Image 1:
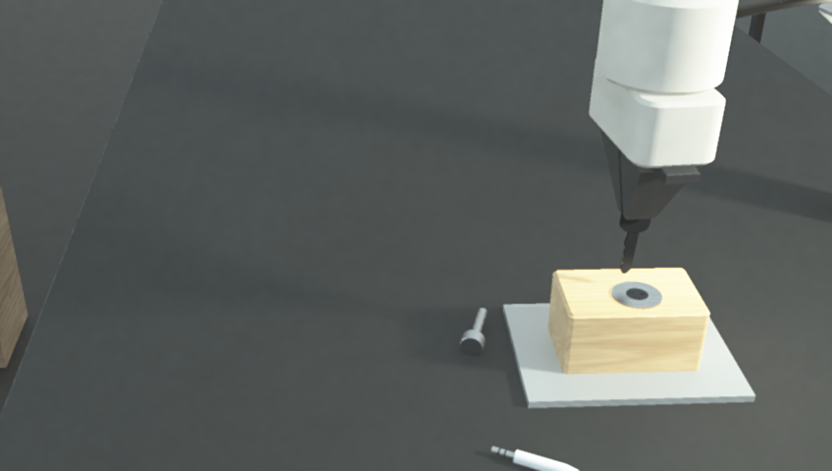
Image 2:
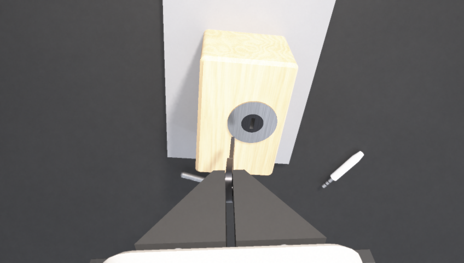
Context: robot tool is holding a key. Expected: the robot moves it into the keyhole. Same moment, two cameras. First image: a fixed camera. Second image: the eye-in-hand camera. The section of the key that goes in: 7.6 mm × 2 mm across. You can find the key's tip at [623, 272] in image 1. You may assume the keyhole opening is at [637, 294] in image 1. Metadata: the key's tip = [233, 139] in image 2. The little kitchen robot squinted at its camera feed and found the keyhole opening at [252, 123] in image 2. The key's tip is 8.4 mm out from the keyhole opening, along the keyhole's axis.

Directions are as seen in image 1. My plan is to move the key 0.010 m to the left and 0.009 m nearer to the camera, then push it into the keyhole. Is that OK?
No. That move goes the wrong way. Tilt the key's rear end 4.1° to the left and 6.7° nearer to the camera, pivoting on its tip. Twist it 6.7° clockwise, as seen from its rear end. Shift the key 0.010 m to the right and 0.009 m nearer to the camera. Then slide it straight in.
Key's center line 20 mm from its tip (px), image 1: [630, 243]
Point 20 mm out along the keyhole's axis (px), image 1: [641, 265]
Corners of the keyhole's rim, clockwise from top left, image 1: [630, 293], [643, 292], [644, 295], [631, 295]
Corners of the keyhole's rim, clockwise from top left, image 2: [251, 117], [255, 118], [253, 128], [249, 128]
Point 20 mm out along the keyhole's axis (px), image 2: [255, 144]
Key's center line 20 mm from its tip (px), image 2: [231, 159]
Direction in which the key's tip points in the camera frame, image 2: [0.05, -0.51, 0.86]
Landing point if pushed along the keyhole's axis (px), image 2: [232, 131]
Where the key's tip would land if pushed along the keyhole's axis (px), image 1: [621, 284]

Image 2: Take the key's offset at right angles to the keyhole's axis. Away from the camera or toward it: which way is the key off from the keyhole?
away

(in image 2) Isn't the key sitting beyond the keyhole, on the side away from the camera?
Yes
